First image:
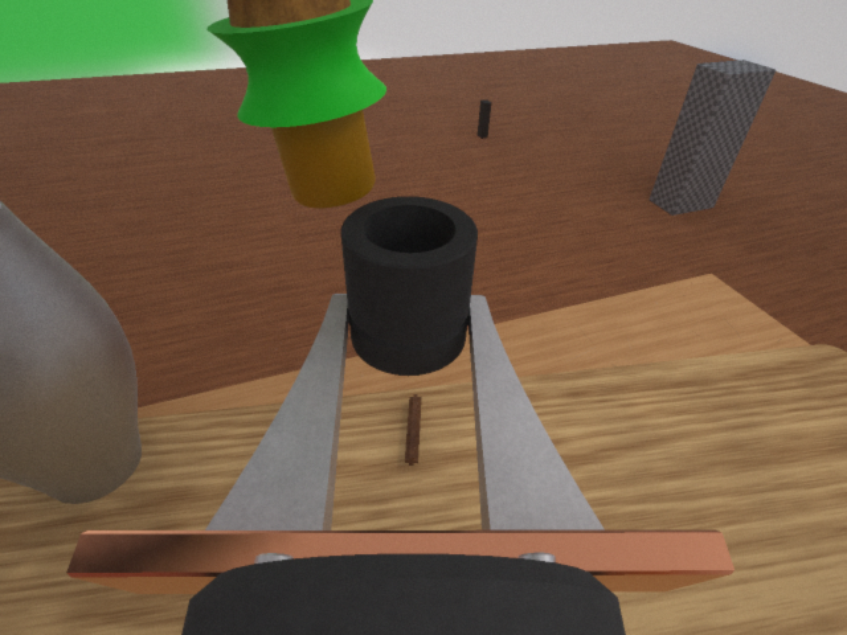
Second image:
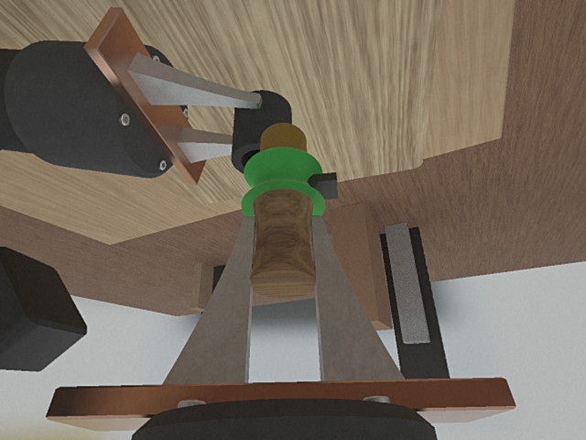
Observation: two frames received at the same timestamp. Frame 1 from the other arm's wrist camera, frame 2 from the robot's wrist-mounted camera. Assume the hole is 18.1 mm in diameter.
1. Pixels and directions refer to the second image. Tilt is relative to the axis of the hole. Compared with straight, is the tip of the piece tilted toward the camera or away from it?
The tip is tilted 7.9° away from the camera.
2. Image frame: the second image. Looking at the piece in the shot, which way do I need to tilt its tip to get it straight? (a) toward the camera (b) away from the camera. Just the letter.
a
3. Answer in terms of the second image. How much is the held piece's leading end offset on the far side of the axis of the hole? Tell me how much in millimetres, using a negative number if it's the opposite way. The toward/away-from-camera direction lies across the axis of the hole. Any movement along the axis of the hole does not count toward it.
-17.7
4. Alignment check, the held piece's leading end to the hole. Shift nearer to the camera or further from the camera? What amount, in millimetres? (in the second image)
Further, 17.7 mm
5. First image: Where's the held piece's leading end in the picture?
(334,188)
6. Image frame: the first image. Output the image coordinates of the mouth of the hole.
(409,227)
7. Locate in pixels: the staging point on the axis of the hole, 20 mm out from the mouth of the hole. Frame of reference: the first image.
(410,123)
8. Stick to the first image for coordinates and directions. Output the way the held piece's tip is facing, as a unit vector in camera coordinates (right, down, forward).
[0.11, 0.75, 0.65]
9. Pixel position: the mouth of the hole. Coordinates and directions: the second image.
(262,162)
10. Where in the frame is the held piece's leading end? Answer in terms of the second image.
(283,140)
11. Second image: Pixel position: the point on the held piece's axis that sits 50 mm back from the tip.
(283,256)
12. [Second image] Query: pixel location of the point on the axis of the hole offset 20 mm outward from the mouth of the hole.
(261,202)
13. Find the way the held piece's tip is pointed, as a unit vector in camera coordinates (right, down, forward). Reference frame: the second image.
[-0.01, -0.83, 0.55]
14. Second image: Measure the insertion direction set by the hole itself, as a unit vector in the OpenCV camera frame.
[-0.02, -0.90, 0.43]
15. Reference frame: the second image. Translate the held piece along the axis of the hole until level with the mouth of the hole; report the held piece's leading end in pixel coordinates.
(283,135)
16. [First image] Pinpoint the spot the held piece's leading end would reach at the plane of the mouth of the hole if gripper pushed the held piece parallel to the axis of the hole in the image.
(335,197)
